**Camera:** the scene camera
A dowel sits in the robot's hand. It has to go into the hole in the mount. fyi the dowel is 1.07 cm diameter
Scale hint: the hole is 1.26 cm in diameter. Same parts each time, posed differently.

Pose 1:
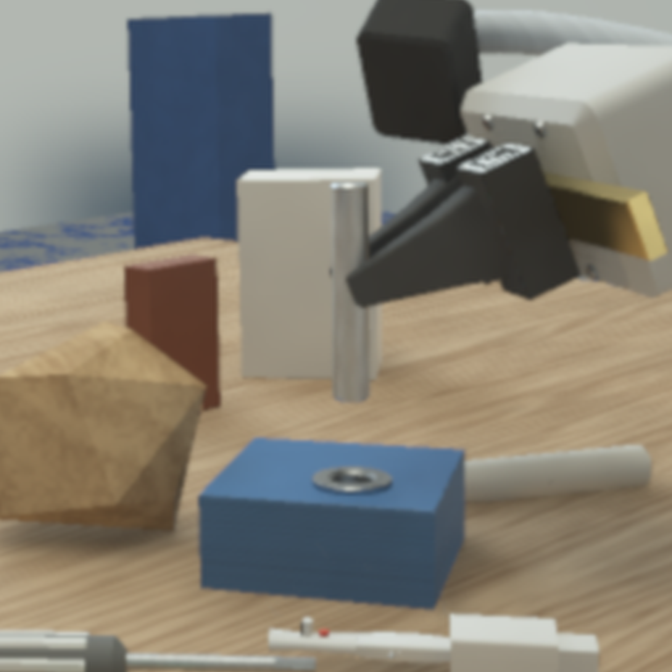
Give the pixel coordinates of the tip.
(351, 398)

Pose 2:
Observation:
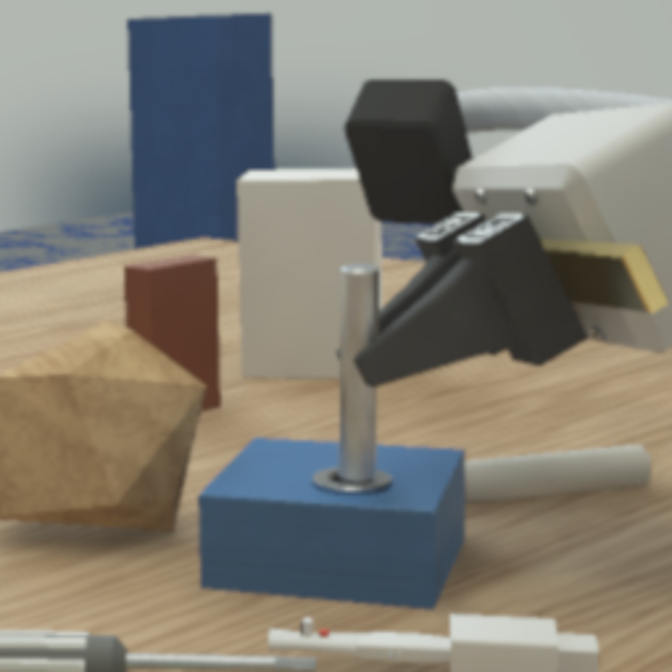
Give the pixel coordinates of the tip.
(357, 476)

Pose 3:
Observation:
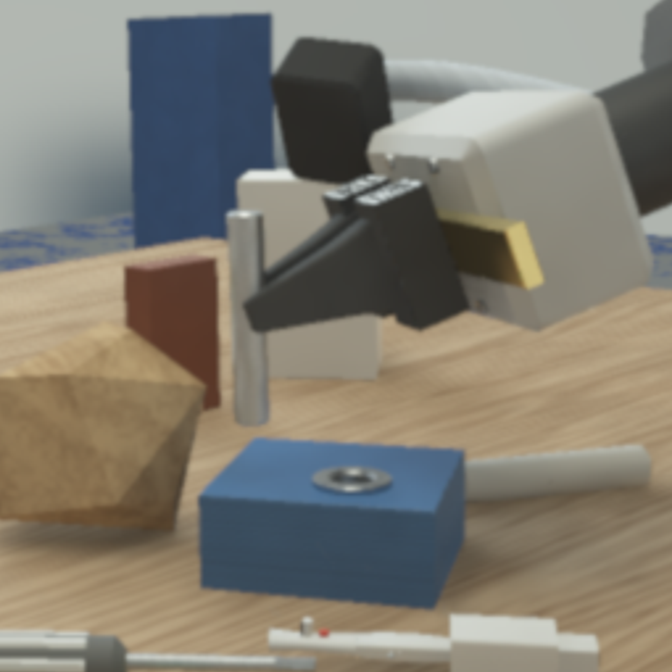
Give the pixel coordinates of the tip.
(252, 421)

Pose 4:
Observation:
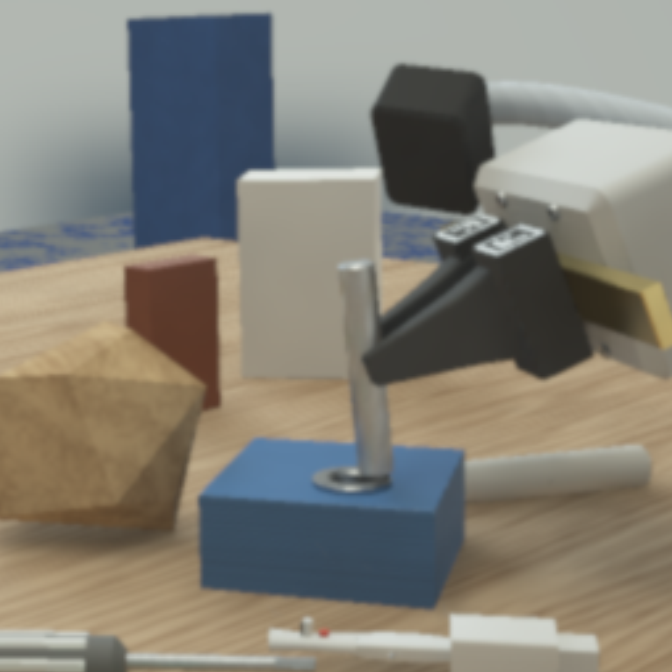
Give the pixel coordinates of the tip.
(376, 473)

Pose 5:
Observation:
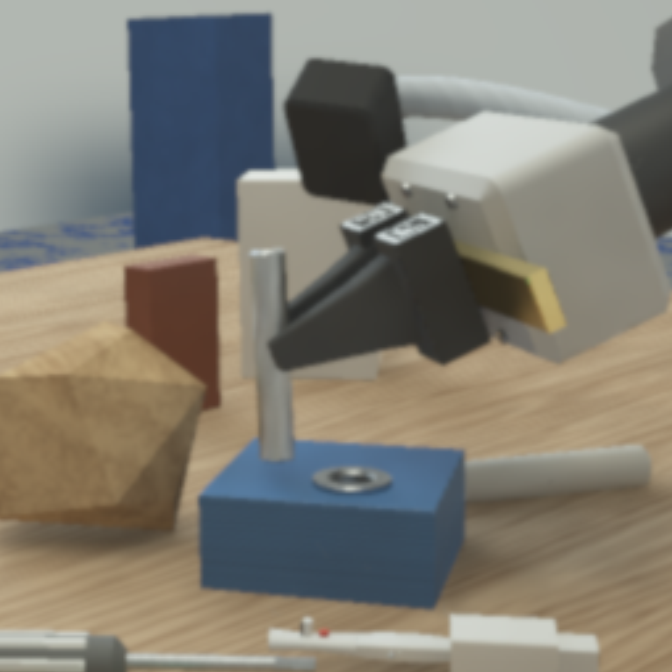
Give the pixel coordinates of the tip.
(277, 459)

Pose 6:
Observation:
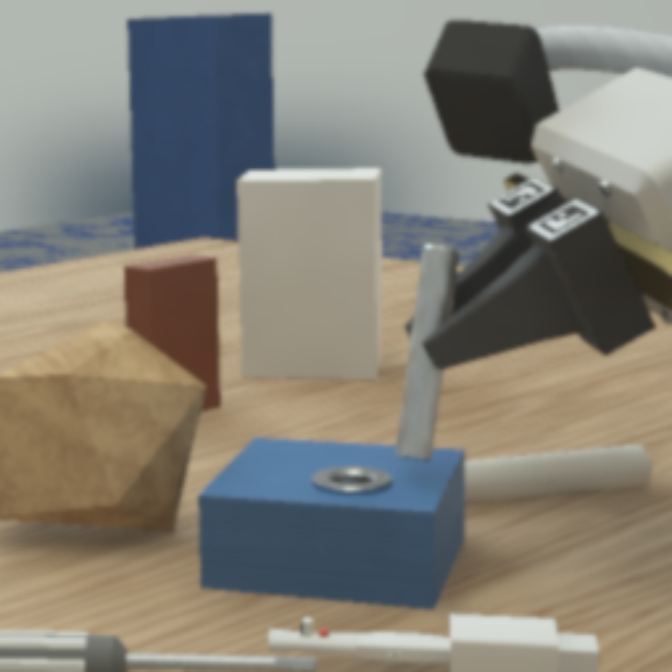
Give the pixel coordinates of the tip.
(413, 458)

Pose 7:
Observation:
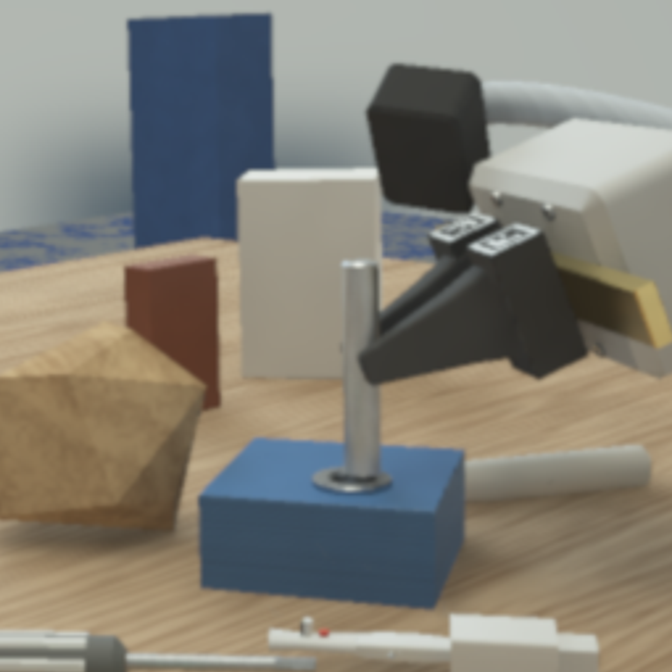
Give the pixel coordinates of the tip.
(363, 474)

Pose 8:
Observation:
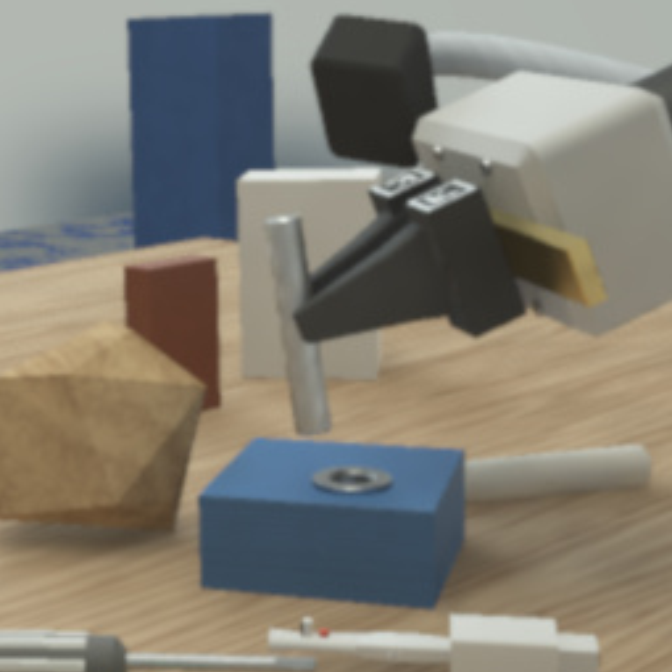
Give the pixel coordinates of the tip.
(314, 432)
